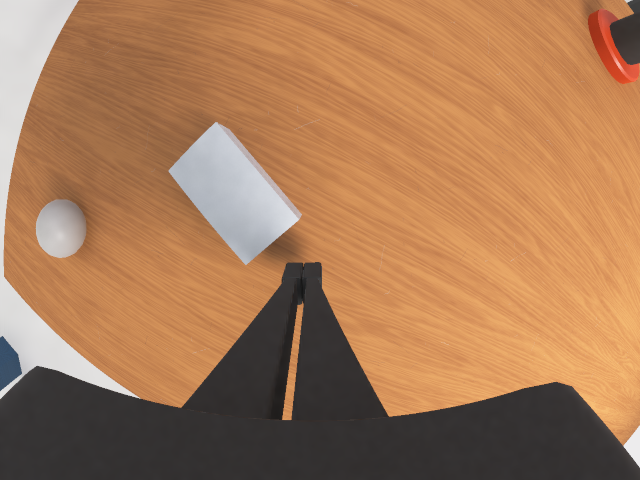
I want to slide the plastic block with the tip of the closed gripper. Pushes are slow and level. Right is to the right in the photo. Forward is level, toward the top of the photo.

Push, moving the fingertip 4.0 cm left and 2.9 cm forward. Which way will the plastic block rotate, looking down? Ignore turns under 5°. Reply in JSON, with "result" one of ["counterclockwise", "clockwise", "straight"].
{"result": "clockwise"}

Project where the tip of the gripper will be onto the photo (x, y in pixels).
[237, 227]

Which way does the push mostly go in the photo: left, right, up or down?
left
